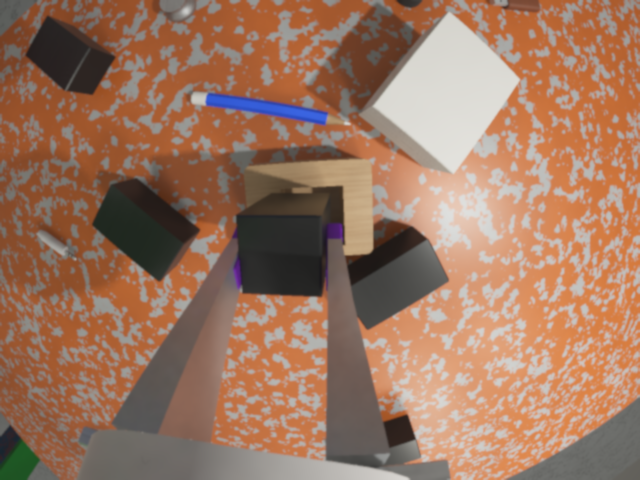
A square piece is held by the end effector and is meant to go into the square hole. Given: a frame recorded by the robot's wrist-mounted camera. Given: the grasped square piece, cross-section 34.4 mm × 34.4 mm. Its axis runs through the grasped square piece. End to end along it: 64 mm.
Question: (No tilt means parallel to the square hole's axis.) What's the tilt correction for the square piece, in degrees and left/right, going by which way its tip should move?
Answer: 6° left
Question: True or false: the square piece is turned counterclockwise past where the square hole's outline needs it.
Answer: False
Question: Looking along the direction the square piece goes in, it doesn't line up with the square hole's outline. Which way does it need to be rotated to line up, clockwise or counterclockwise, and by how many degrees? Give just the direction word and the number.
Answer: counterclockwise 3
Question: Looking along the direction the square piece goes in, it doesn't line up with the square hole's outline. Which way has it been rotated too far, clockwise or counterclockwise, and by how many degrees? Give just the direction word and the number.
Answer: clockwise 3
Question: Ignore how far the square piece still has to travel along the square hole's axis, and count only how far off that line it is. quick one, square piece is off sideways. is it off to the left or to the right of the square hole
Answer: to the left
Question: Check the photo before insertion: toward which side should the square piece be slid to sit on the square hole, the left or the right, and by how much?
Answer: The right, 7.2 mm
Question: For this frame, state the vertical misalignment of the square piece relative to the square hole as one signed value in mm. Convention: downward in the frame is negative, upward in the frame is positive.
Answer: -2.0 mm
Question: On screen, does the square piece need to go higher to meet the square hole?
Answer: Yes
